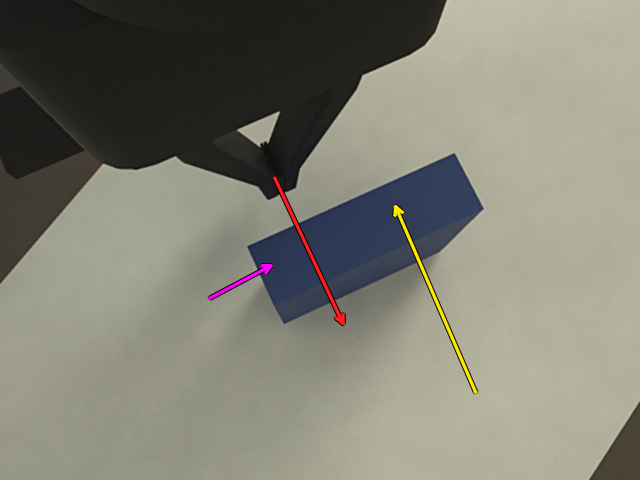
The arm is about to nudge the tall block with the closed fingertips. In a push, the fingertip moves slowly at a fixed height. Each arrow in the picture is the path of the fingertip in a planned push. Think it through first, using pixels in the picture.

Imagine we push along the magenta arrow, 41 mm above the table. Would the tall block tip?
Center of mass: [358, 249]
Path: [210, 298] to [271, 265]
The push is 41 mm up, and the edge of the base is 31 mm past the center of mass.
Tipping takes table friction over about 0.8, and most tables have less.
Answer: No.
